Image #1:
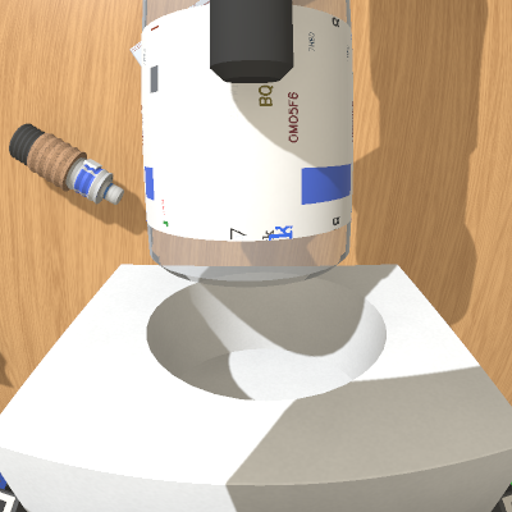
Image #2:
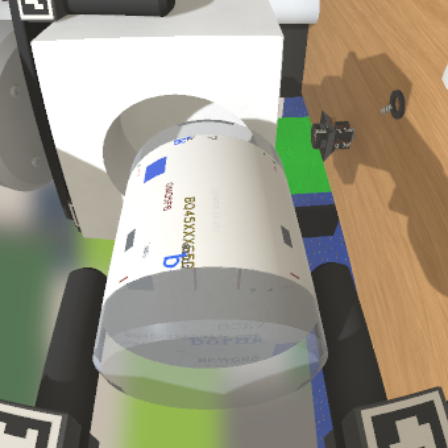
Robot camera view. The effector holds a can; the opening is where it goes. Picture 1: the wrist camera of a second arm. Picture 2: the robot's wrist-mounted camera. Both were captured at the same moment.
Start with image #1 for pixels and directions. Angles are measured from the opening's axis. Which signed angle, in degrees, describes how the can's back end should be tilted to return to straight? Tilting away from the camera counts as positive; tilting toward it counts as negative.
-3°
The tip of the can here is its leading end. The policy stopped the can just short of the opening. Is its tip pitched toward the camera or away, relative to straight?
Its tip is pitched toward the camera.
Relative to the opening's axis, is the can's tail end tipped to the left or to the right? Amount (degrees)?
left, 1 degree
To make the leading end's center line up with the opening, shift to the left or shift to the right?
right
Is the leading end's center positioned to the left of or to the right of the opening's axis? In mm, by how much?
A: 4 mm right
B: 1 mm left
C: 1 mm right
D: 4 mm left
D
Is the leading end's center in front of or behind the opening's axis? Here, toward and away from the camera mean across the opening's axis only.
behind
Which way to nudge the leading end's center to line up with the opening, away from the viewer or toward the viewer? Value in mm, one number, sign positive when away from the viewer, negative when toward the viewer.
-10
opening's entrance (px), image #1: (266, 319)
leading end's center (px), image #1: (249, 252)
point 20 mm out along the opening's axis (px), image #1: (267, 233)
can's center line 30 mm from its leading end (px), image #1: (247, 120)
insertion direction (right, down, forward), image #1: [0.00, 0.96, 0.27]
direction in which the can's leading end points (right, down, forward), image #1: [0.01, 0.98, 0.21]
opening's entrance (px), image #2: (180, 164)
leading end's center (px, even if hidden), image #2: (207, 180)
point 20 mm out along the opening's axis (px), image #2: (173, 207)
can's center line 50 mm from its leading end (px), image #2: (210, 332)
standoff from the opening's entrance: 12 mm
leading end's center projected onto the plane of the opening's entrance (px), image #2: (208, 155)
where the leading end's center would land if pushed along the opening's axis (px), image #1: (250, 299)
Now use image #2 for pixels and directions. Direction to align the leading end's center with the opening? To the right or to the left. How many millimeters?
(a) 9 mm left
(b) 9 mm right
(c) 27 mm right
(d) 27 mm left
a
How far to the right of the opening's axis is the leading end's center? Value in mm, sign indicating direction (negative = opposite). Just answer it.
9
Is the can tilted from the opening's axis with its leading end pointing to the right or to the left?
left
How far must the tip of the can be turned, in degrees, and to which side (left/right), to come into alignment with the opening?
3 degrees, right
